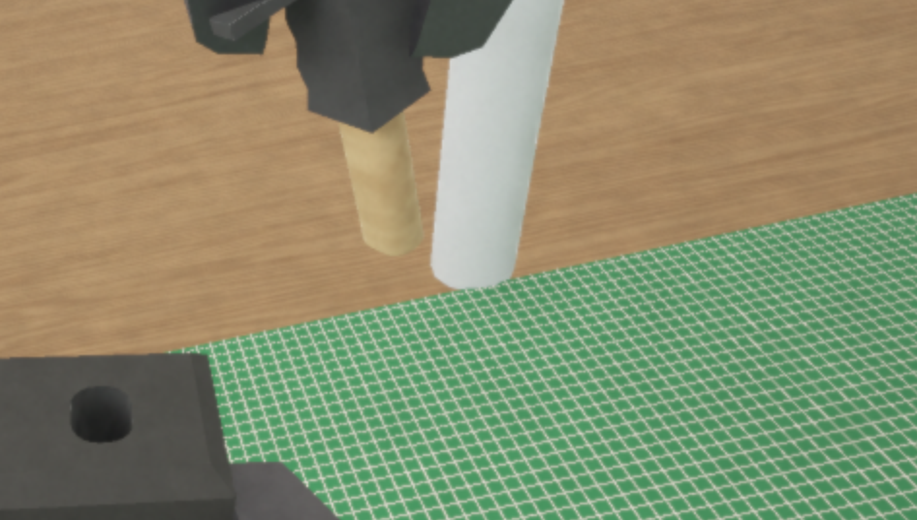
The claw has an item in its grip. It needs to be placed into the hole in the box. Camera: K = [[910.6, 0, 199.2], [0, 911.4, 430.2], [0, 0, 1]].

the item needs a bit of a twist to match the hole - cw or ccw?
cw
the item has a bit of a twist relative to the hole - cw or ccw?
ccw
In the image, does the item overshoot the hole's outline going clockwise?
No.
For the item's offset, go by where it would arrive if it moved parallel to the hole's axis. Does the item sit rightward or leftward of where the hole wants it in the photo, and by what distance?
Rightward, 27 mm
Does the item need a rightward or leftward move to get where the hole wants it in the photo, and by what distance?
Leftward, 27 mm
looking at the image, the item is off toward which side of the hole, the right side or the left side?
the right side
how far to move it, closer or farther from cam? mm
closer, 29 mm
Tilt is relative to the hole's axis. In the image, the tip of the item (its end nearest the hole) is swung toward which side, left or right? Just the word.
right
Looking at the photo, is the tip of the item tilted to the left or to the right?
To the right.
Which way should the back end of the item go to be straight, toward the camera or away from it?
Away from the camera, by 5°.
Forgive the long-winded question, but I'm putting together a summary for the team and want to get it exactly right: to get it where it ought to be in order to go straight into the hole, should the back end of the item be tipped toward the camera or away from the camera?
Away
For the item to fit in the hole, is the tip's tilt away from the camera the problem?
Yes
